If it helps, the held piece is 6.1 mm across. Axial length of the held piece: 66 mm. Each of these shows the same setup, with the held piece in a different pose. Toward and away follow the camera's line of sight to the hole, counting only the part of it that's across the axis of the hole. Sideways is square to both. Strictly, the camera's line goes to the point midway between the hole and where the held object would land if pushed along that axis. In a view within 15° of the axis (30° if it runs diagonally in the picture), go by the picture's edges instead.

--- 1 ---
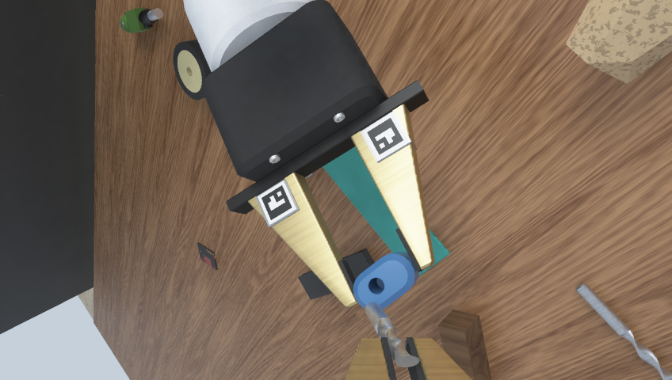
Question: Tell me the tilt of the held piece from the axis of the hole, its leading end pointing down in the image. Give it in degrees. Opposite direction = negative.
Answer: 0
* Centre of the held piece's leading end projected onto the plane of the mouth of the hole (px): (375, 307)

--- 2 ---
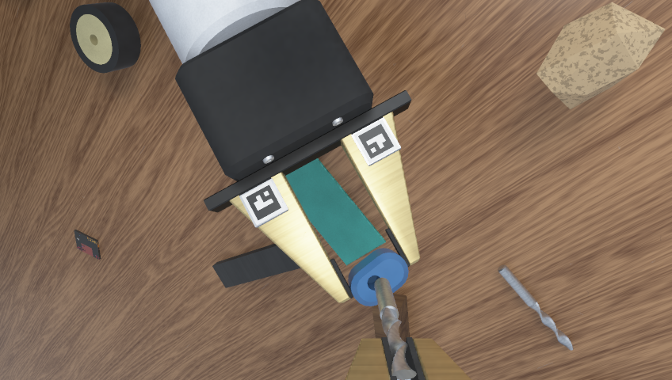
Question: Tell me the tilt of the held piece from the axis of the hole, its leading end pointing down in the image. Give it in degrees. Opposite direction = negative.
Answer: -8
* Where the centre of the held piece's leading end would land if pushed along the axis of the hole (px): (375, 275)

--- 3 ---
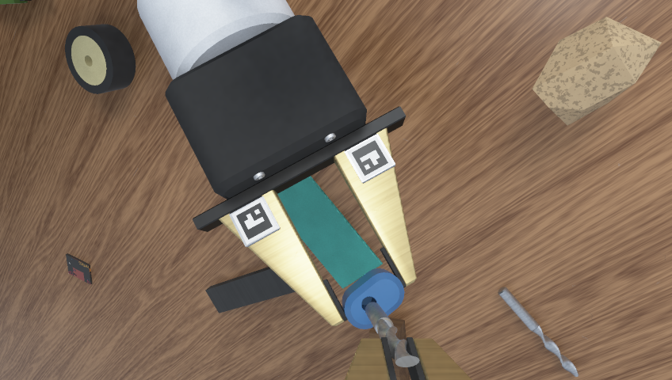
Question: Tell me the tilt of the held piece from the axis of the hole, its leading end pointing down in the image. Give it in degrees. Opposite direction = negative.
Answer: 0
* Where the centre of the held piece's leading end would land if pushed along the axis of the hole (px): (369, 304)

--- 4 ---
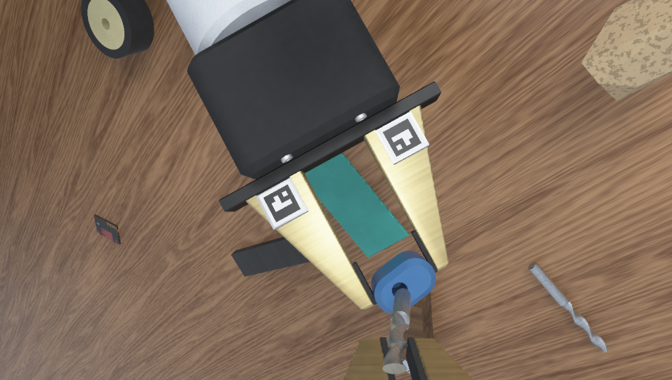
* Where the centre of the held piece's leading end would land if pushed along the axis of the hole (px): (400, 290)

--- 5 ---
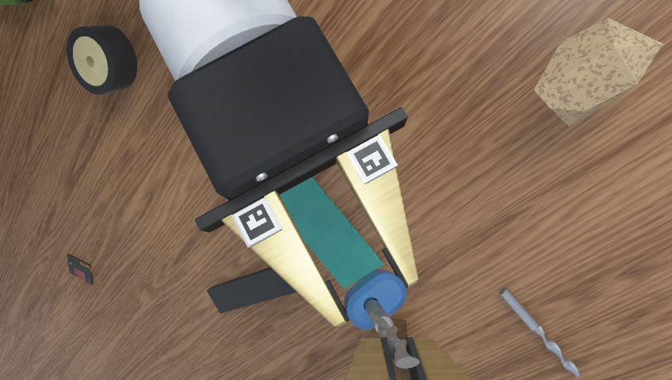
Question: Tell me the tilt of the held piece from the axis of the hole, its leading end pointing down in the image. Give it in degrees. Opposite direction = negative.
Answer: -1
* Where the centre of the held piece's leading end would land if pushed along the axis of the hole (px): (369, 302)

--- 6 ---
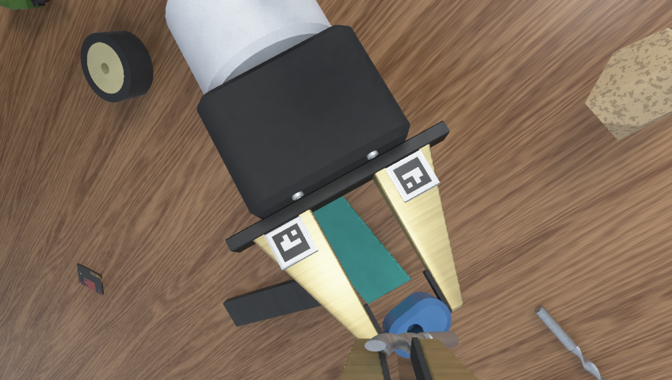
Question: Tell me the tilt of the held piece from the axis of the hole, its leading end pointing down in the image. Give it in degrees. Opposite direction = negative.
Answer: 11
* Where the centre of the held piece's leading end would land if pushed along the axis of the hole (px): (444, 334)

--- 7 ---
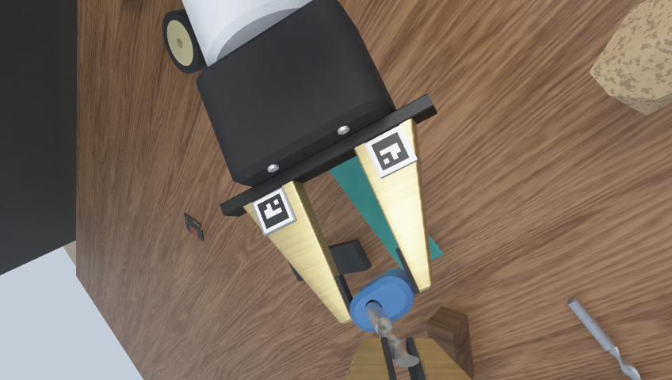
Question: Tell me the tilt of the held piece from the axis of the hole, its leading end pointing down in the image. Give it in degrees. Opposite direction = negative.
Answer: 5
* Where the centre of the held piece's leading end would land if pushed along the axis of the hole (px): (373, 308)

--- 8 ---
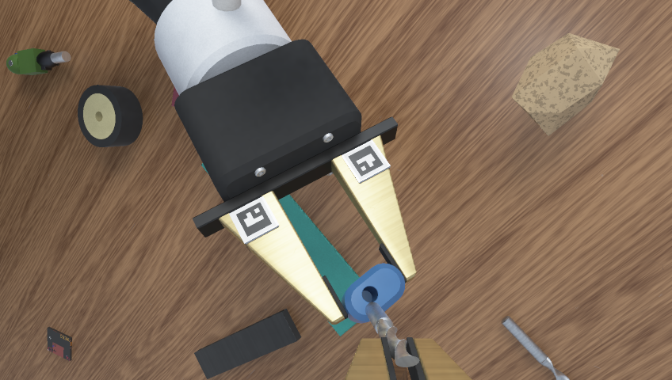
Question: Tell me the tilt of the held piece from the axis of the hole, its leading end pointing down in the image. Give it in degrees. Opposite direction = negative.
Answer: -15
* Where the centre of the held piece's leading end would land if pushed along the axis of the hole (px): (371, 310)
